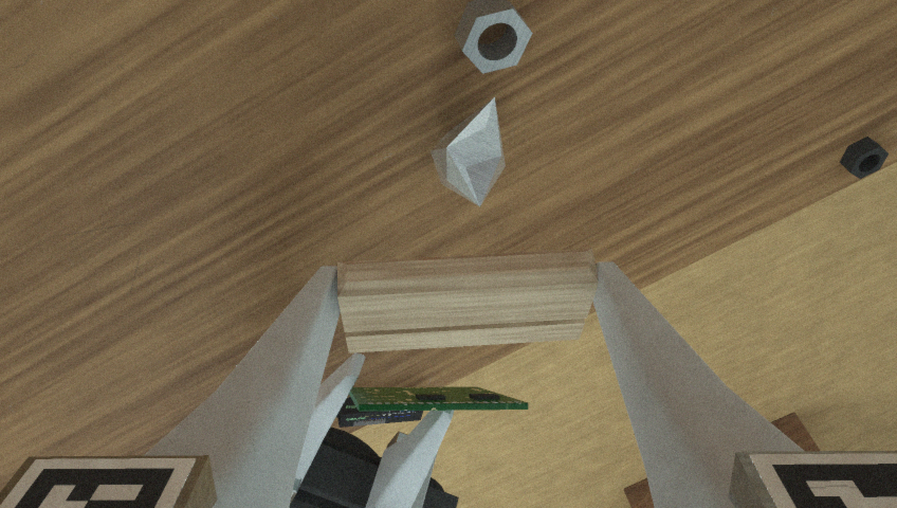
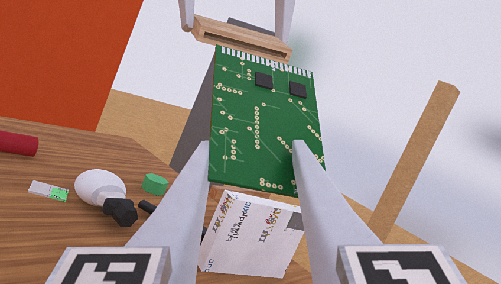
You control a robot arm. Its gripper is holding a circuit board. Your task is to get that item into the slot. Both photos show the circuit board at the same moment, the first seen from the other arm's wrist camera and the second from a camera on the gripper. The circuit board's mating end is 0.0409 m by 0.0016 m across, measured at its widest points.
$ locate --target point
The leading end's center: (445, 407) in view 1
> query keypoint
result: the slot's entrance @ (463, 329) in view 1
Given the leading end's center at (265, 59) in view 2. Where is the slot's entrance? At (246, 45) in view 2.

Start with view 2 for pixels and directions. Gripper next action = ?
Tilt the circuit board's back end 15° right and 23° up in the image, pivoting on its leading end. Turn it 2° clockwise, as seen from its back end. Move the circuit board 2.1 mm right and 4.3 mm down in the image. Then slide it straight in.
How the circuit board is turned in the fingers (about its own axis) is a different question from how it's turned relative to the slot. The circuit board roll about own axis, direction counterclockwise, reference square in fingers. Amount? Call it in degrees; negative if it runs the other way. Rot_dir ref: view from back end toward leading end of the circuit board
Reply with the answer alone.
-22
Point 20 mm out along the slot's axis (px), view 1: (460, 371)
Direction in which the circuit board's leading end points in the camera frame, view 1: [0.16, -0.11, -0.98]
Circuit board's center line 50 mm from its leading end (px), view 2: (269, 166)
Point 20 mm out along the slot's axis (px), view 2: (260, 59)
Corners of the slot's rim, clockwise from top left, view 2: (204, 31), (287, 53), (285, 58), (203, 37)
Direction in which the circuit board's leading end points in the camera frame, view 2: [0.00, -0.81, 0.59]
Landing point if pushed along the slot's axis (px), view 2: (242, 36)
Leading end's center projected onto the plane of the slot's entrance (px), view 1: (447, 345)
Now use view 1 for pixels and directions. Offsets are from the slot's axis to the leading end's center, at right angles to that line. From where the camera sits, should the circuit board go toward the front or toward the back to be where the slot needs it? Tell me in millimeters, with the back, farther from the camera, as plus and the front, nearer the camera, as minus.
+3.8 mm
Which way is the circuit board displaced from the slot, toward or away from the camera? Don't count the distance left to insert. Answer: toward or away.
toward
